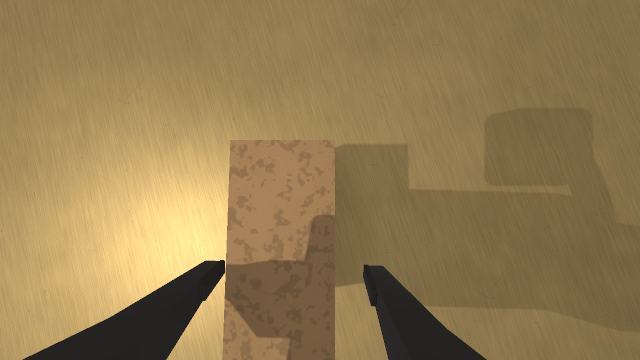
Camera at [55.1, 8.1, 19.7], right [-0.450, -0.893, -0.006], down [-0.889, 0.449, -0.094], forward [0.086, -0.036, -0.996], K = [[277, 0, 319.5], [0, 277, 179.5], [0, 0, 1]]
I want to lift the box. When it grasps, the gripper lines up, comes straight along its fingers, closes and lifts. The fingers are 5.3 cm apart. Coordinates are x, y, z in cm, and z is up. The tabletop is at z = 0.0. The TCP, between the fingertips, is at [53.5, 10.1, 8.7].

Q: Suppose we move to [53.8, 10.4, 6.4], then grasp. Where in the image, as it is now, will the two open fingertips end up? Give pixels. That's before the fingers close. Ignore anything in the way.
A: [234, 251] and [347, 254]

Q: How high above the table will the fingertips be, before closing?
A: 6.4 cm

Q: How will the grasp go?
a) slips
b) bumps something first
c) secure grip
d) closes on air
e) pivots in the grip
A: c

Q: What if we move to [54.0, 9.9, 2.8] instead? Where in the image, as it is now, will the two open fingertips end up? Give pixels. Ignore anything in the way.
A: [259, 234] and [347, 237]

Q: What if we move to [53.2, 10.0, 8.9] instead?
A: [230, 273] and [371, 278]

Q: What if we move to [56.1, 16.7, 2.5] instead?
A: [144, 255] and [231, 258]

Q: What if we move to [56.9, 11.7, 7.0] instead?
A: [176, 206] and [292, 209]

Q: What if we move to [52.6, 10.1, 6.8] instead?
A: [248, 274] and [365, 278]
